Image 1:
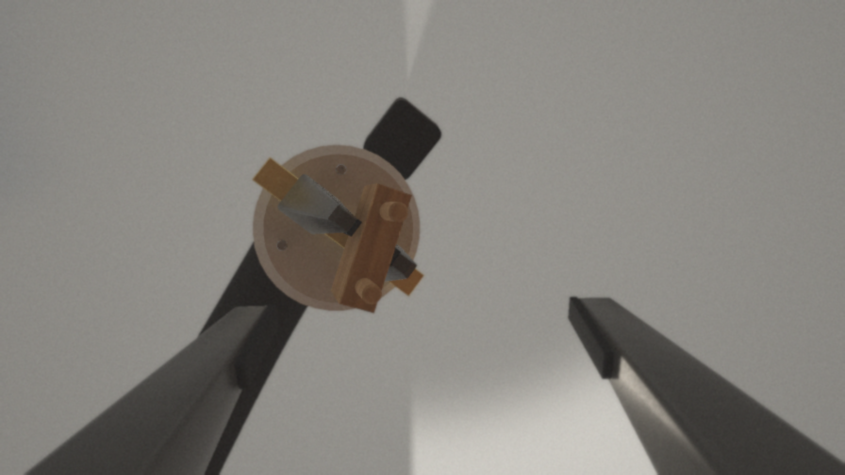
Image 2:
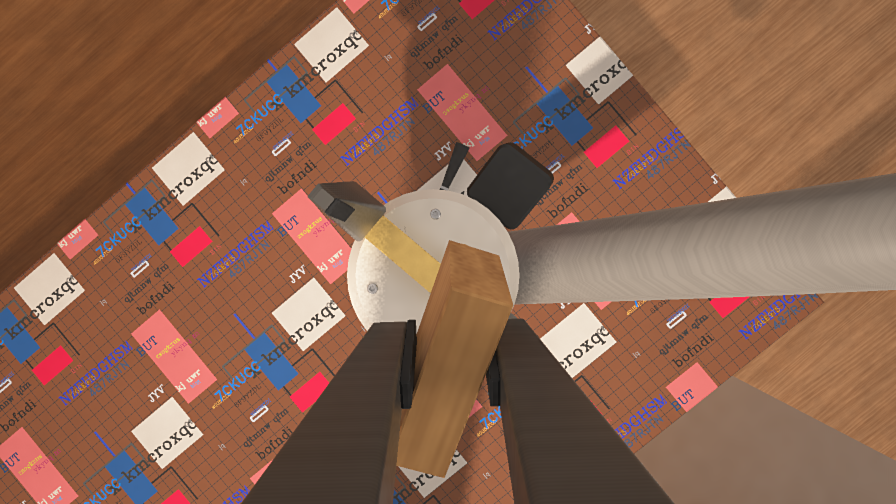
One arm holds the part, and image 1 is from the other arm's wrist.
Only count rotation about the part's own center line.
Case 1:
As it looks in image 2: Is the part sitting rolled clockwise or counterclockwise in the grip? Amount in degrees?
19.6° clockwise
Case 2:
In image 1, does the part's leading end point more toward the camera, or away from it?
Toward
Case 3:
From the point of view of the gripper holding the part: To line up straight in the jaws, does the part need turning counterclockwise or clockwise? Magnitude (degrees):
19.6° counterclockwise
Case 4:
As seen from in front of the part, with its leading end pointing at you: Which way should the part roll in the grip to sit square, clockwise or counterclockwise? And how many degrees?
19.6° clockwise
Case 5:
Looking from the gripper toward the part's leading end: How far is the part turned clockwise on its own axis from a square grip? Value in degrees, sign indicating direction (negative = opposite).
+19.6
